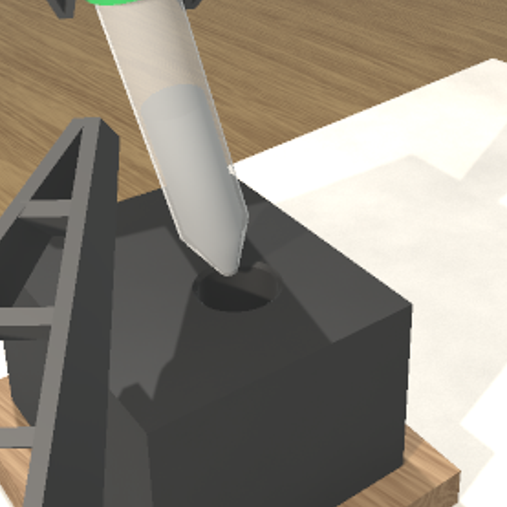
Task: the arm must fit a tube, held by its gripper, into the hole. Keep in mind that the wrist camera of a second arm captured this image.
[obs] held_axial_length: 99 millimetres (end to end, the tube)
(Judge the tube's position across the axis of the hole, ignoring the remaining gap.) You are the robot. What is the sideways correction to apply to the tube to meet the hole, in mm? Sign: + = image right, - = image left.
+2.1 mm

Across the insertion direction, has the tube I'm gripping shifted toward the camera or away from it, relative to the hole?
It has shifted away from the camera.

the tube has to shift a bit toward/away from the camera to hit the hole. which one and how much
toward, 6.0 mm

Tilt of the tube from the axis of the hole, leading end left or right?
right

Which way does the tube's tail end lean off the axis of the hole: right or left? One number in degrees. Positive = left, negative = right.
12.6

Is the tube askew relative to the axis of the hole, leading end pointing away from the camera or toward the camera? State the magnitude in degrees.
7.4° away

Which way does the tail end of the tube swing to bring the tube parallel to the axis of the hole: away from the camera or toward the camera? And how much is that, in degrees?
7.4° away

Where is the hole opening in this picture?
(238, 284)

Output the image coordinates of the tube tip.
(229, 270)

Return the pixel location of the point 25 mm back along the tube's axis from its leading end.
(205, 198)

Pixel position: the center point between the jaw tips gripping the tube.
(124, 4)

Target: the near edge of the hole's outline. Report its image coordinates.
(239, 308)

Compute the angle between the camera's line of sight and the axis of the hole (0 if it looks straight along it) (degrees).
55.3

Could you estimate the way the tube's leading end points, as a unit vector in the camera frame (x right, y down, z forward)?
[0.15, 0.83, 0.54]

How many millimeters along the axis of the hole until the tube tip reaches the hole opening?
0.7 mm

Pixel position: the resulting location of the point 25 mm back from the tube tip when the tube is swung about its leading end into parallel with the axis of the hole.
(226, 188)

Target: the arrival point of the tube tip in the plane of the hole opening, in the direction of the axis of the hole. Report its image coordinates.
(229, 272)
